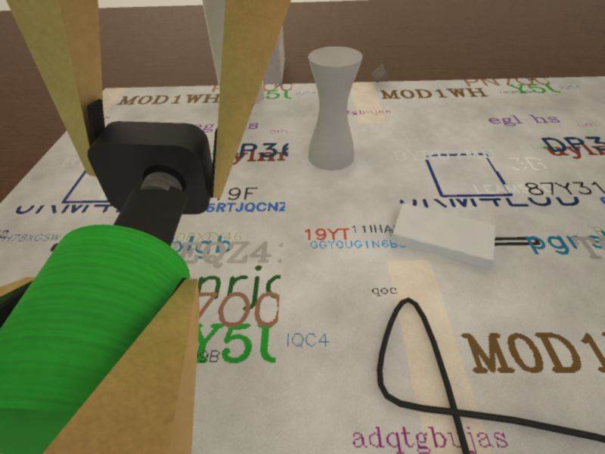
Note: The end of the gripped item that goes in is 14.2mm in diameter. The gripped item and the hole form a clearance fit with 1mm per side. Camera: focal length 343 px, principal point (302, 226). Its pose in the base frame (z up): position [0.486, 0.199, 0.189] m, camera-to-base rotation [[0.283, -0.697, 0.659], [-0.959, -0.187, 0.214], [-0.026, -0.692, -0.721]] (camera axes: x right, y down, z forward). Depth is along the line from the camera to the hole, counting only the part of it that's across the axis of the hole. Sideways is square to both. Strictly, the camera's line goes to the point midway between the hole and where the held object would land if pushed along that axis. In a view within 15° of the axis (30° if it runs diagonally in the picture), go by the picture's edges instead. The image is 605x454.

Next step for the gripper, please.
It's lined up and straight, so push it straight in.

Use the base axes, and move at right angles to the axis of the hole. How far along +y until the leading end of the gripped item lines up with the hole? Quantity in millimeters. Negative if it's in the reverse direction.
0

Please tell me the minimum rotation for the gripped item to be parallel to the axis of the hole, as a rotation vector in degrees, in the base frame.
[0, -1, 0]

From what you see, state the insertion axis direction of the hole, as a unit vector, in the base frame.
[0.95, 0.30, -0.02]

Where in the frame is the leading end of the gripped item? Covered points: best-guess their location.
(163, 186)

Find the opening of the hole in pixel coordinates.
(164, 182)

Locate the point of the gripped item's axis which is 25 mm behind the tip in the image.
(143, 232)

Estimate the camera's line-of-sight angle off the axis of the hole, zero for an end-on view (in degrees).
42

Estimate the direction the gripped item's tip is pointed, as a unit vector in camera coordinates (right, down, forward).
[-0.02, -0.70, 0.72]

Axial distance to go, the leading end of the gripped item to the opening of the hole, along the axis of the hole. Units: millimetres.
2 mm

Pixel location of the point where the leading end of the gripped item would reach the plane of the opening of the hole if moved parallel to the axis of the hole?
(165, 183)

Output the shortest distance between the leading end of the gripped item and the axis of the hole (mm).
1
